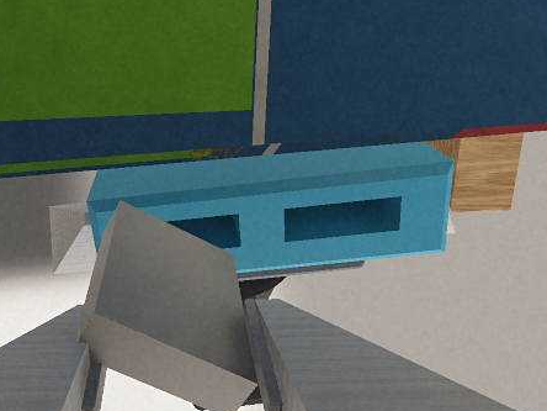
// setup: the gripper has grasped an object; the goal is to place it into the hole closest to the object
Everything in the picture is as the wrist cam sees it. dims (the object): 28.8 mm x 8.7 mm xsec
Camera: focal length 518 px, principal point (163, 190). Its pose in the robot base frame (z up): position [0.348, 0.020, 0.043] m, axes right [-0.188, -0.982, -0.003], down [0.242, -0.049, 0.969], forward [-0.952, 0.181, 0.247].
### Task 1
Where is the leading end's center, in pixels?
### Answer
(168, 242)

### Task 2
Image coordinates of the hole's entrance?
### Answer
(183, 236)

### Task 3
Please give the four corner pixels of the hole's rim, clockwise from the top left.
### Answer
(124, 225), (238, 213), (241, 246), (129, 258)

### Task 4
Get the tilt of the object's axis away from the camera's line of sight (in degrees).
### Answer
29

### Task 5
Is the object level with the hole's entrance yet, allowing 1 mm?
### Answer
No

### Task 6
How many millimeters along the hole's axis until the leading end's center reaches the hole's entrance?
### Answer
17 mm

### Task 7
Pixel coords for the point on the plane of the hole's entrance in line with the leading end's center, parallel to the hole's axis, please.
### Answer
(168, 211)

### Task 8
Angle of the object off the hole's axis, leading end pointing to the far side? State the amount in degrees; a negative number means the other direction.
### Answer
-1

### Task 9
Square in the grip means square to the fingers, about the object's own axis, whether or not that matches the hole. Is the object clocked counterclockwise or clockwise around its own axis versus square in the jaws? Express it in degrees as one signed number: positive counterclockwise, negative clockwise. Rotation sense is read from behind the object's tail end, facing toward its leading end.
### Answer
-30

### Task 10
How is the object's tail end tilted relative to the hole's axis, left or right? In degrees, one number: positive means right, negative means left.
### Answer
-1

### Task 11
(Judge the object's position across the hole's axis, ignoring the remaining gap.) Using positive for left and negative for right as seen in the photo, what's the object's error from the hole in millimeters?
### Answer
+4 mm

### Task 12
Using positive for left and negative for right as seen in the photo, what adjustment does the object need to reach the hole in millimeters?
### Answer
-4 mm

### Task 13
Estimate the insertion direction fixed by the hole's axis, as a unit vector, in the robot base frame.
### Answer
[-0.97, 0.18, -0.14]

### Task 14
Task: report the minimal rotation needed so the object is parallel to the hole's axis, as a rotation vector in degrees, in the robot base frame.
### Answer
[0, 1, -1]

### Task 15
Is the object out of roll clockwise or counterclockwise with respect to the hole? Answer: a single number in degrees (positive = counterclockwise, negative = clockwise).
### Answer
-35

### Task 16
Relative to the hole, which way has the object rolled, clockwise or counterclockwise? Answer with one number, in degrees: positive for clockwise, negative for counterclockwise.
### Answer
35

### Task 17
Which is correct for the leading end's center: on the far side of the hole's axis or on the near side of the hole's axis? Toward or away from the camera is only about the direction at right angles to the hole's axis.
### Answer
Near side
